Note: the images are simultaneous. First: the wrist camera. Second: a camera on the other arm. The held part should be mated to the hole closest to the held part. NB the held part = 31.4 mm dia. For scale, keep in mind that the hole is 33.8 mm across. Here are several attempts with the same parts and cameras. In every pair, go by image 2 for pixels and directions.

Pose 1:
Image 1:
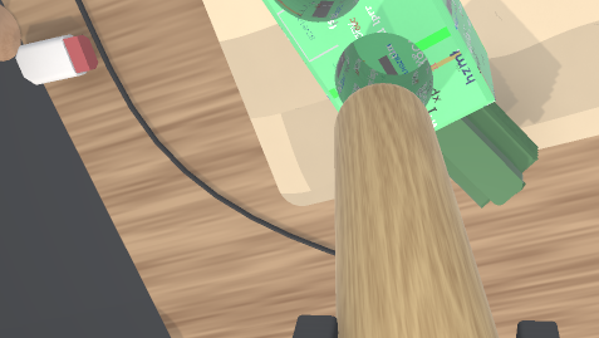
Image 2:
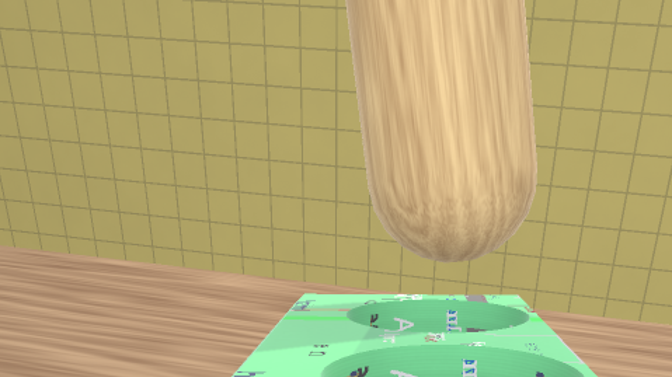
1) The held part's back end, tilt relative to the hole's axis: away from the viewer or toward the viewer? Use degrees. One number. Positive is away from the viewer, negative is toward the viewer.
4
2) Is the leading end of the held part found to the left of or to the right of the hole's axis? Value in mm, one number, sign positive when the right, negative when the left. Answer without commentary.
4.0
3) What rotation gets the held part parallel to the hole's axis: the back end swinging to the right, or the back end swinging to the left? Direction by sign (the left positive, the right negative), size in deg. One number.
-7

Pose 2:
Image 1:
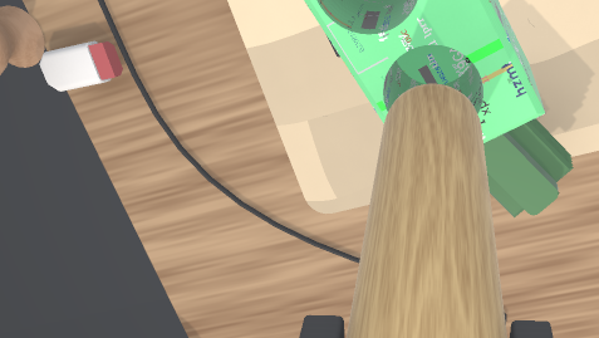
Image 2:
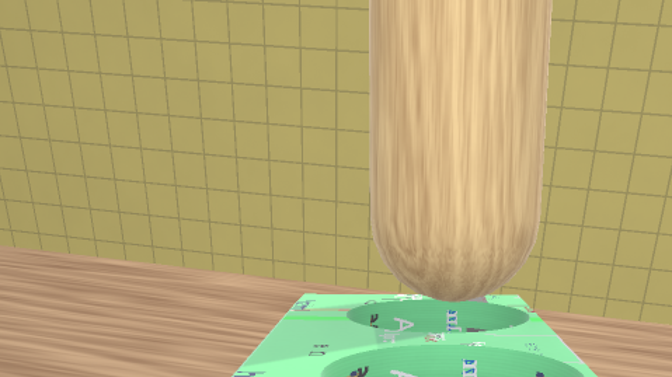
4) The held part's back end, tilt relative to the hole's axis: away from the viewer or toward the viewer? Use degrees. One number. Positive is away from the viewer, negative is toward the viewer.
0
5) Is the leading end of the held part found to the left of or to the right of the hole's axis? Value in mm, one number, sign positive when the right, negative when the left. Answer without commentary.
2.8
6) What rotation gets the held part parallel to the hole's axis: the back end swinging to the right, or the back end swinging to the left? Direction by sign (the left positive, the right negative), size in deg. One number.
0

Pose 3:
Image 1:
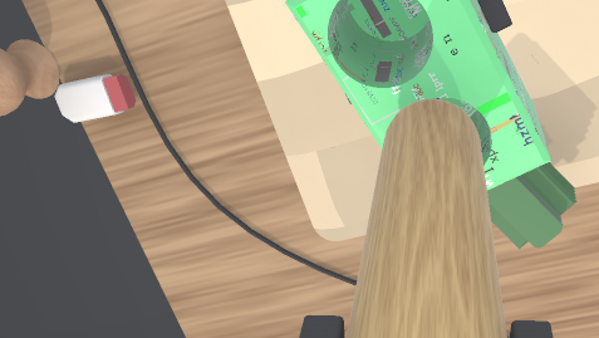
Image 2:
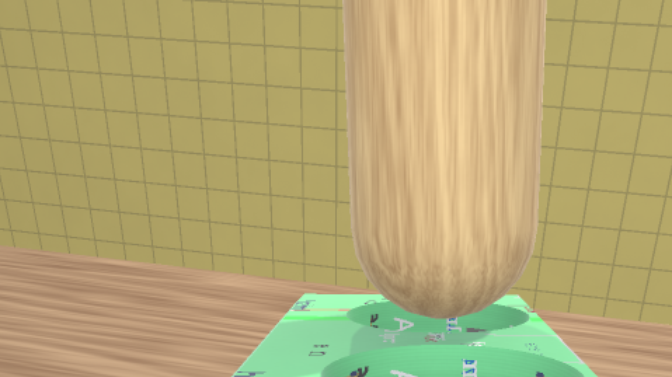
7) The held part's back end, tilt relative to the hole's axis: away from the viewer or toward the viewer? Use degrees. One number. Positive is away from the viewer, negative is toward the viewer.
-2
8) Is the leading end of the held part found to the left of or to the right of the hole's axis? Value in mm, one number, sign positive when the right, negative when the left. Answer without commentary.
1.1
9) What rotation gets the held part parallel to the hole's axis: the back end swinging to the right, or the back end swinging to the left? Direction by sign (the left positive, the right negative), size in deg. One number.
-1

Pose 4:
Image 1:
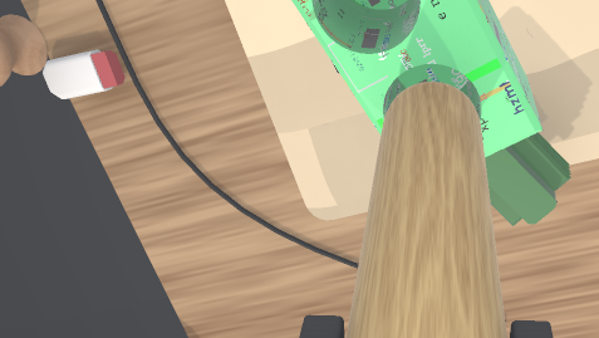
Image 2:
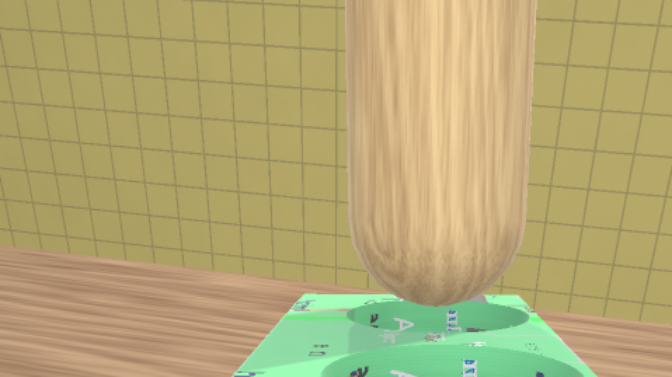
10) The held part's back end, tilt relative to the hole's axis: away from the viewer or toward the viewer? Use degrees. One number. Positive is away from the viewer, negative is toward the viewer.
0
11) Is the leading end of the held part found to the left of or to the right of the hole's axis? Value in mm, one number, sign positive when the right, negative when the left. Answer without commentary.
-0.4
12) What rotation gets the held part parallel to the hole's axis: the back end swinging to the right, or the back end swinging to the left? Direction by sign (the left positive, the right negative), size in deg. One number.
0
